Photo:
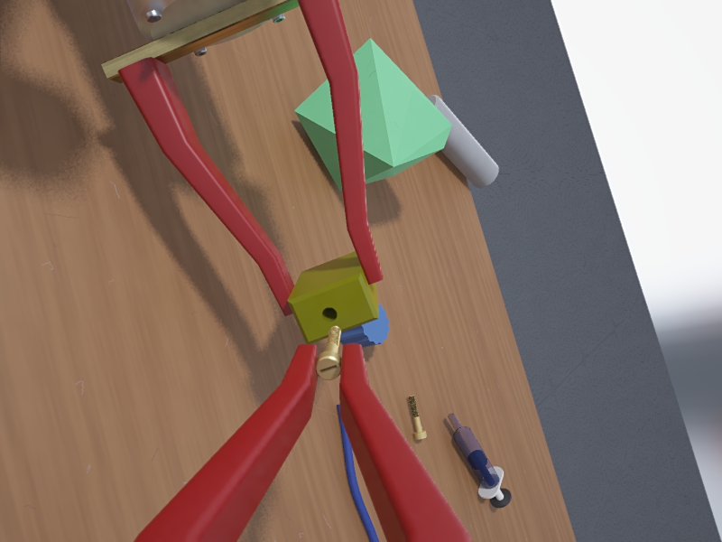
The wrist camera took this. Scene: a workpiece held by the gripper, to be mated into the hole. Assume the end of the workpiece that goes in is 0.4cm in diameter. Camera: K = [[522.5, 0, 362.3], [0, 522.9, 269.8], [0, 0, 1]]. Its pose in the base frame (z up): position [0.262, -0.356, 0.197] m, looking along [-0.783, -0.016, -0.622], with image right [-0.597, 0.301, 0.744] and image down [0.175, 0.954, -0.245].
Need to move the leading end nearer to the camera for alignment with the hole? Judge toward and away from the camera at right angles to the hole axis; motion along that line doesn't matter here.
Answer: Yes

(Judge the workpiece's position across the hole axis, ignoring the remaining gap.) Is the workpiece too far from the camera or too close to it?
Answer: Too far from the camera, by 1.2 mm.

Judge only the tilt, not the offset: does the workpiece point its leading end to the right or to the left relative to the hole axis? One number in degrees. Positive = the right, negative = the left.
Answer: 1

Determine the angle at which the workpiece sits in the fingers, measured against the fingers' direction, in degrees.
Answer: 1

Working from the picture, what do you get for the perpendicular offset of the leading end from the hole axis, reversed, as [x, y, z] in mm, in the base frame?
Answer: [1.6, -2.4, -1.3]

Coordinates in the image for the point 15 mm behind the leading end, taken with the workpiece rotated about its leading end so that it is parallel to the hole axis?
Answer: [332, 348]

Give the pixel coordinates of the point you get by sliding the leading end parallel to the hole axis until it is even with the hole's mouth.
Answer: [337, 319]

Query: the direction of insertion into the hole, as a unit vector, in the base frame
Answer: [-0.80, -0.24, -0.54]

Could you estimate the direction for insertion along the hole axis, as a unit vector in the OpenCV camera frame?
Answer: [0.00, -0.24, 0.97]

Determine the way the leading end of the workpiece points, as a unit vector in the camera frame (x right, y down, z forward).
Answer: [0.03, -0.30, 0.95]

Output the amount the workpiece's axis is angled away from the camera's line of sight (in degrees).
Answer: 25

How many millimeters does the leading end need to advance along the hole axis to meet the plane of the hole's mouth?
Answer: 12.5 mm

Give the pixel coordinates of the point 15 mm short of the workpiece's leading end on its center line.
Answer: [331, 351]

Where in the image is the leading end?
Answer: [335, 331]

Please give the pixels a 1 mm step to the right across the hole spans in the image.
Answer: 2.8

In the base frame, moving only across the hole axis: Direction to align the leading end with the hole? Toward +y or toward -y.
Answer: -y

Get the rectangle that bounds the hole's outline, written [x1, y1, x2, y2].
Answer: [321, 307, 337, 321]

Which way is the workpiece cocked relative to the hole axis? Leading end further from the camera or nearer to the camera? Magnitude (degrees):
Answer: 4° nearer

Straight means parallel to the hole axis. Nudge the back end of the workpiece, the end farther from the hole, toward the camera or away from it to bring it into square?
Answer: Toward the camera

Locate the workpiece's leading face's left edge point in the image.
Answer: [329, 330]

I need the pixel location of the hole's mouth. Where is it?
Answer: [329, 314]

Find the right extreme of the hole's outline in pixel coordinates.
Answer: [337, 315]

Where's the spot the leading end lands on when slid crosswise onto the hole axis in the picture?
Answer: [327, 326]
